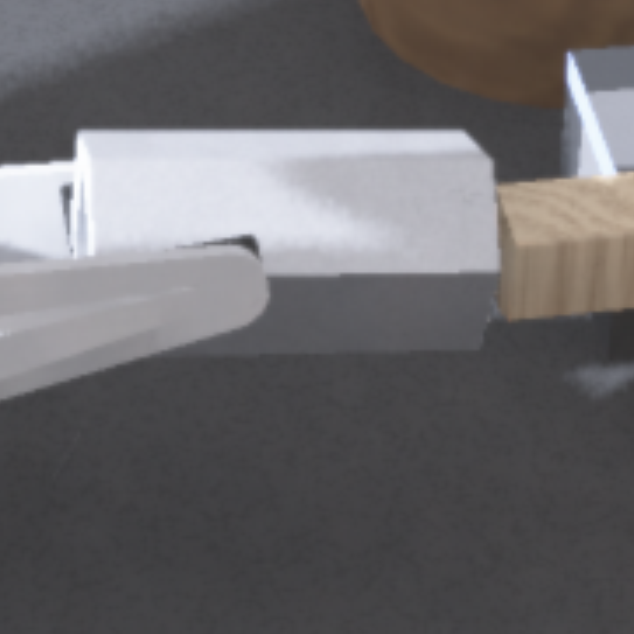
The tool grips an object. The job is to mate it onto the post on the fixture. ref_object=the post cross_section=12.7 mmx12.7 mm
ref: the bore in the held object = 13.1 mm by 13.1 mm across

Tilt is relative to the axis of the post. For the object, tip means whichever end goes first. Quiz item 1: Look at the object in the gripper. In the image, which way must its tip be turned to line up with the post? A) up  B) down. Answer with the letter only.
A
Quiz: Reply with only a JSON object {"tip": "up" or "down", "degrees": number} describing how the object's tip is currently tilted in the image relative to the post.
{"tip": "down", "degrees": 4.8}
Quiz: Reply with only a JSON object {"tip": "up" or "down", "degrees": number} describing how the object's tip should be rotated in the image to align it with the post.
{"tip": "up", "degrees": 4.8}
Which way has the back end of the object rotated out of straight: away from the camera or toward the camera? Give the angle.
Toward the camera, 4.1°
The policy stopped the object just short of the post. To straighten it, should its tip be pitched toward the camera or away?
Its tip should be pitched toward the camera.
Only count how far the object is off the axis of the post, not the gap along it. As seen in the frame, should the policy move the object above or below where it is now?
Below
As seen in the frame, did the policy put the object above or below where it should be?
Above
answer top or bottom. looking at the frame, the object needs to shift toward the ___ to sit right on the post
bottom
